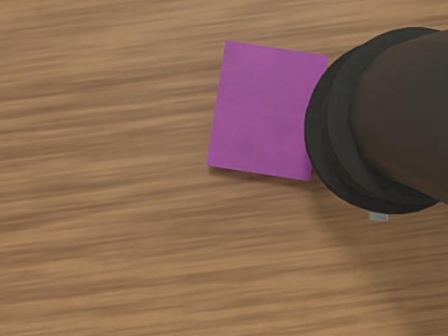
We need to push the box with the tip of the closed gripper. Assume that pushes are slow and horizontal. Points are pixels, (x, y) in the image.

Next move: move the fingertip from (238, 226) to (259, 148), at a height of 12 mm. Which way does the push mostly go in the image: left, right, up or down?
up

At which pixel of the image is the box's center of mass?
(267, 112)

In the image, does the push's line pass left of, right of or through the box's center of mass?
Through it

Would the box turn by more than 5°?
No
